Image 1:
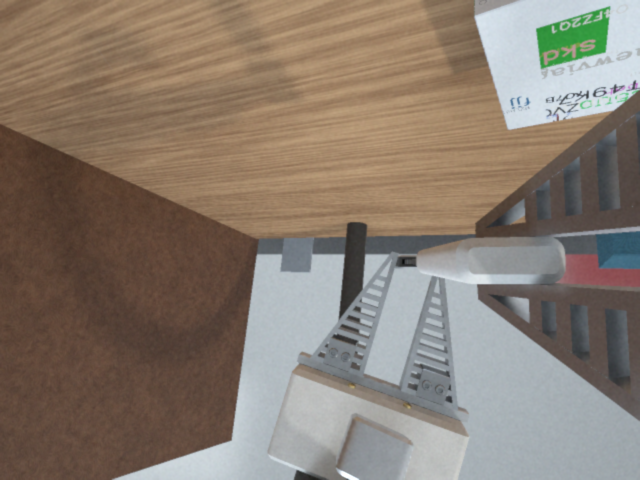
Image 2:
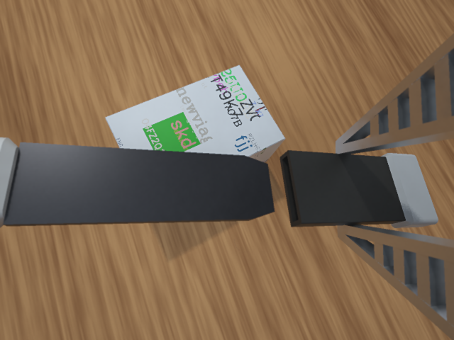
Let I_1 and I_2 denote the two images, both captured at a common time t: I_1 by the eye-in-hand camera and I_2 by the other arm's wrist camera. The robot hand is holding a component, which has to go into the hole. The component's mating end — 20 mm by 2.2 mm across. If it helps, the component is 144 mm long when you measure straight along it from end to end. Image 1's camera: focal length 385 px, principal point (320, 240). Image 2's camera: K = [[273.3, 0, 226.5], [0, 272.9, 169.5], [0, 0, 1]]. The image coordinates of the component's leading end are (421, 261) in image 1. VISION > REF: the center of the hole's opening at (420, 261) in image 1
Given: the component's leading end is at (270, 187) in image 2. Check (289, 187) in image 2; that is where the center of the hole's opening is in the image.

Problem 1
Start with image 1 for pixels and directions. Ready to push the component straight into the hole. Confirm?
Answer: Yes. It's lined up and straight, so guide it straight in.
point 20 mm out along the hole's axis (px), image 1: (424, 261)
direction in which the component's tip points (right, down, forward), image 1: [0.14, 0.06, 0.99]
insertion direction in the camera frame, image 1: [0.14, 0.06, 0.99]
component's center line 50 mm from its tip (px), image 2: (92, 184)
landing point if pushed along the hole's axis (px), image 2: (289, 187)
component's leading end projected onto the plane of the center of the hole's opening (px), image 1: (420, 261)
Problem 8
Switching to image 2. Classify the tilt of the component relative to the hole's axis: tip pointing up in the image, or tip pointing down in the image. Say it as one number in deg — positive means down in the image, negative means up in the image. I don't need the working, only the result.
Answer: 0
